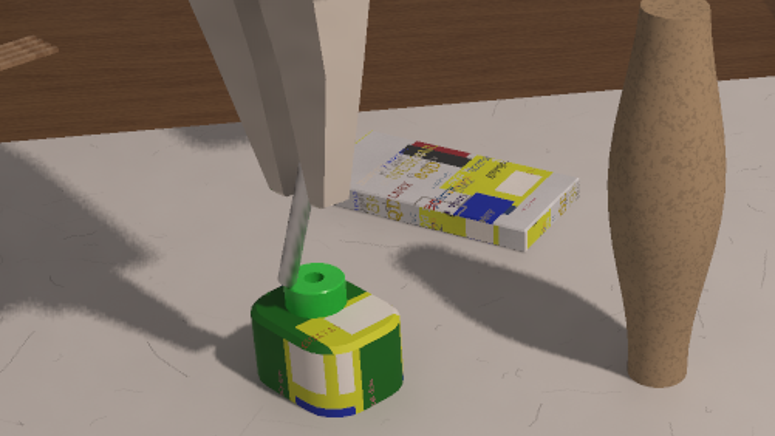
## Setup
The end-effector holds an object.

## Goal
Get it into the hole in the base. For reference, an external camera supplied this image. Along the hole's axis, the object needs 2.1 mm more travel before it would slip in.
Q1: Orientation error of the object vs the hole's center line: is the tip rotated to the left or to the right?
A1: left

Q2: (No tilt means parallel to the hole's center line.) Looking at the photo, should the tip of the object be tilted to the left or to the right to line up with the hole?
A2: To the right.

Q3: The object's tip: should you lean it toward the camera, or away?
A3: toward

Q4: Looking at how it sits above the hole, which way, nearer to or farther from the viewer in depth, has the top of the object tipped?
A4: Toward the viewer

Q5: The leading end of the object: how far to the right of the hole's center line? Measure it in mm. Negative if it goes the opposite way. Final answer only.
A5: -8

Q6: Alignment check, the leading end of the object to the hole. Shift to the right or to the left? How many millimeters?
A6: 8 mm right

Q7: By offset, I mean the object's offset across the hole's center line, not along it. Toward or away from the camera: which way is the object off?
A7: Toward the camera

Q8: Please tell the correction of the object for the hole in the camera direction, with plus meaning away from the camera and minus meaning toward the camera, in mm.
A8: +4 mm

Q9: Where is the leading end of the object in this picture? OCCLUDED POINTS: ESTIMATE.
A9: (286, 280)

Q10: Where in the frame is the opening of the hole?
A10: (313, 277)

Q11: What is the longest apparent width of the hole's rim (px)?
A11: 20

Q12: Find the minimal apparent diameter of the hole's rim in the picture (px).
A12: 10

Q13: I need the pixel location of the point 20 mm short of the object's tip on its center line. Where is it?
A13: (296, 232)

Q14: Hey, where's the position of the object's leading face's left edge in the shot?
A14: (279, 280)

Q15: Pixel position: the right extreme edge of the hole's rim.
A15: (324, 276)

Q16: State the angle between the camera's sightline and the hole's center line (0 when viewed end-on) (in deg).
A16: 60

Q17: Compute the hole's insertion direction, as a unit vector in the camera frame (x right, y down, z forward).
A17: [-0.03, 0.81, 0.58]

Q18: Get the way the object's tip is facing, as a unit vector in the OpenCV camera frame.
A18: [-0.28, 0.61, 0.74]

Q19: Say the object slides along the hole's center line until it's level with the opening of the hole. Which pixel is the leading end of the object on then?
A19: (287, 287)

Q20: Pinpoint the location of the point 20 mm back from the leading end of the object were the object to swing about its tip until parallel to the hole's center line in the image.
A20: (280, 219)
